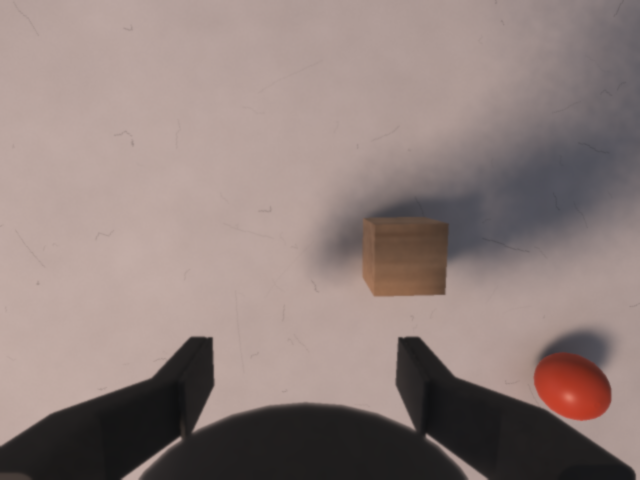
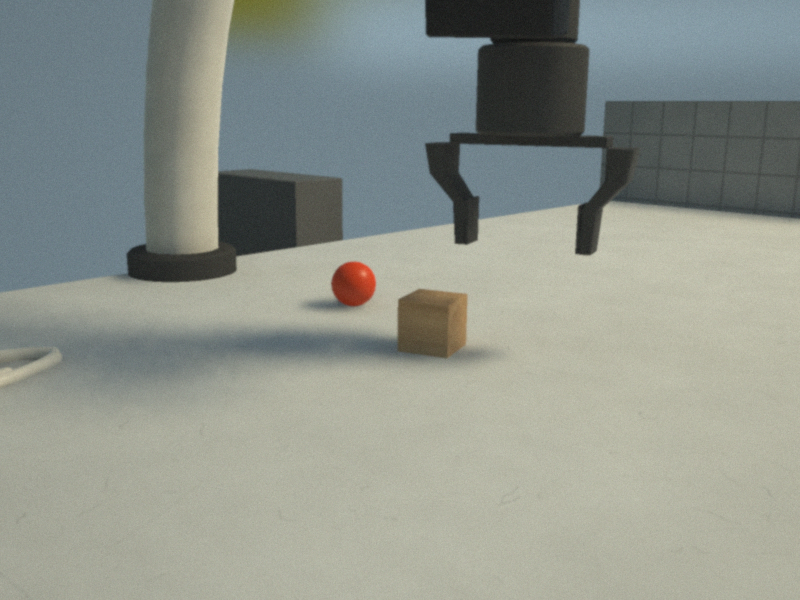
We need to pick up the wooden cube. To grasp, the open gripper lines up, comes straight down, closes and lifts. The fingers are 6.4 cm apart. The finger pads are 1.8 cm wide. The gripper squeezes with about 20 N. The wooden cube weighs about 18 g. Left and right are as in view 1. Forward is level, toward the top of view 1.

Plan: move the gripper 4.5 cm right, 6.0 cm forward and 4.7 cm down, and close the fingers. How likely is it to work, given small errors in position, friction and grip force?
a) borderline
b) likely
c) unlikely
c

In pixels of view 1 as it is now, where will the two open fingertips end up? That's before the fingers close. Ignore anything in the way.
(334, 186) and (470, 189)

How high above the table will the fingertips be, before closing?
1.2 cm
